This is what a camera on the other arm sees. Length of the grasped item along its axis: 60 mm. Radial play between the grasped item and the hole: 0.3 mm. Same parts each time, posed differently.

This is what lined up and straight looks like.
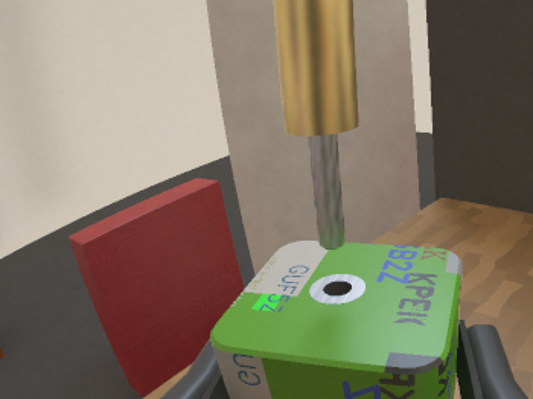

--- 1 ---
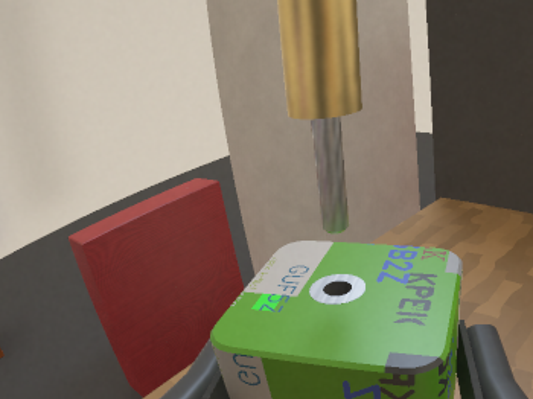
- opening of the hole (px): (337, 288)
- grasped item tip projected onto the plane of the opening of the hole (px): (341, 285)

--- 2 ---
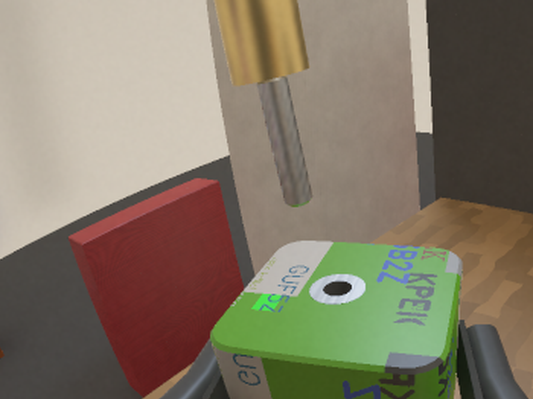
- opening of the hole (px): (337, 288)
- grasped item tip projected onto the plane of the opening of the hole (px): (312, 297)

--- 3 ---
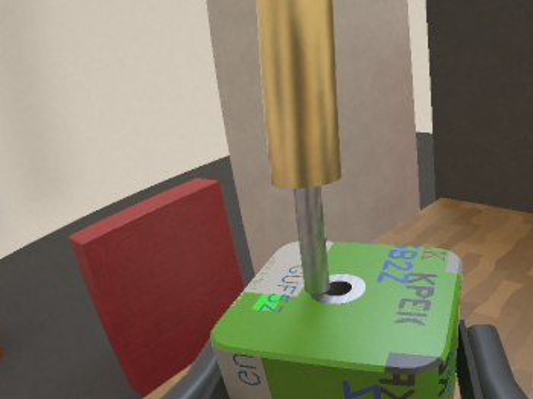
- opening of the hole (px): (337, 288)
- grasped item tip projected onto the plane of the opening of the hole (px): (318, 292)

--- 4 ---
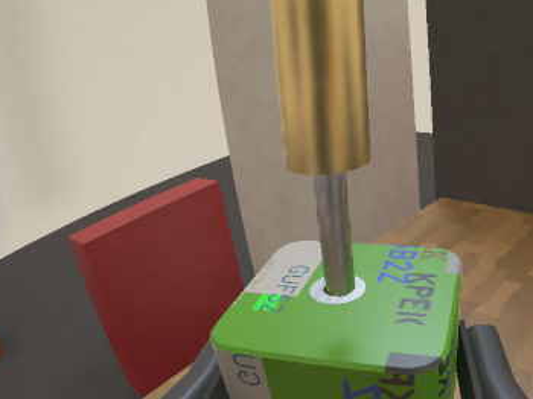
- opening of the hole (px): (337, 288)
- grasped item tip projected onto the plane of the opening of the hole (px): (344, 322)

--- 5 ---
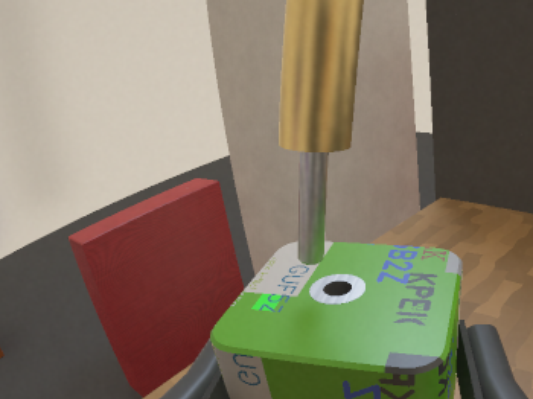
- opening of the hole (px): (337, 288)
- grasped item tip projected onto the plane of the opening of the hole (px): (314, 290)

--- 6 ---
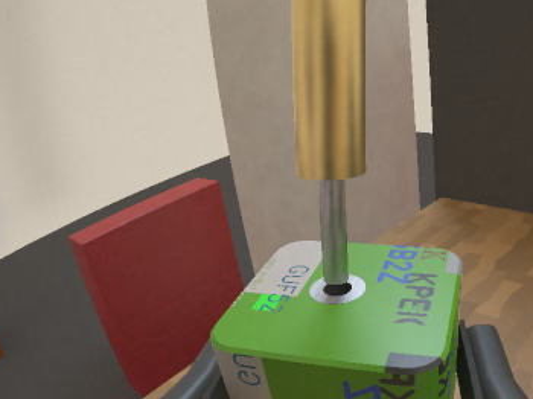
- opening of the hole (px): (337, 288)
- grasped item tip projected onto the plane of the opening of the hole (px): (336, 283)

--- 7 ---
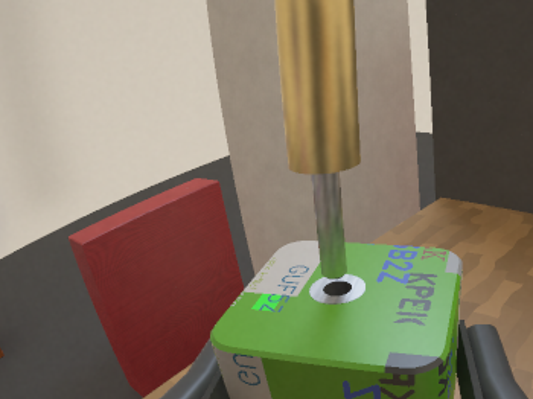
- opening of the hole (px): (337, 288)
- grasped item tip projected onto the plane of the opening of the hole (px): (336, 288)
